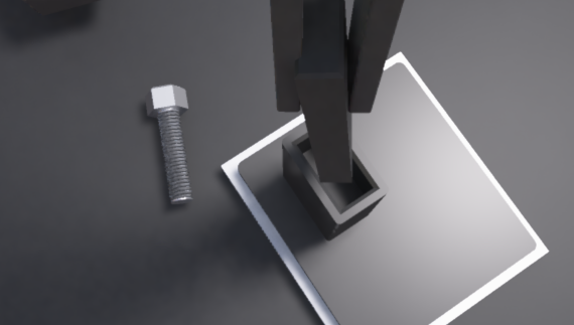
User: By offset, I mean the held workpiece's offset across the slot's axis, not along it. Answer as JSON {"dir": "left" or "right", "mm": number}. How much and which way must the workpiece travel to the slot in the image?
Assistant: {"dir": "right", "mm": 1.1}
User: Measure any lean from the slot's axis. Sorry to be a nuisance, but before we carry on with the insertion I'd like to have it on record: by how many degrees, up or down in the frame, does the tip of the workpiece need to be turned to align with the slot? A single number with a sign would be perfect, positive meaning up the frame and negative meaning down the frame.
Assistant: +5°
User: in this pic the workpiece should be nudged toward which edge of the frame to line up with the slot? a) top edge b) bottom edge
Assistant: b
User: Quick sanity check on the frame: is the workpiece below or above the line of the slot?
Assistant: Above
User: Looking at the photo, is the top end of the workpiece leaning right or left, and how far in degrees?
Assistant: Left, 7°
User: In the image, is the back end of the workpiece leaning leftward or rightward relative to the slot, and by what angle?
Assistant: Leftward, 7°
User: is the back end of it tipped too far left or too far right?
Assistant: left
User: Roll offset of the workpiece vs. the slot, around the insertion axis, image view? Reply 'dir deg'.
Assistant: cw 35
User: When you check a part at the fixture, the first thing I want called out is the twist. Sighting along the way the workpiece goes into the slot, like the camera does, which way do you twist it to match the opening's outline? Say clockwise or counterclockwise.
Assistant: counterclockwise
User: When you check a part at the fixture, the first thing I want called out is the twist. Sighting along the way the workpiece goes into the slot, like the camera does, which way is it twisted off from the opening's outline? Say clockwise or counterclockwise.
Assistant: clockwise
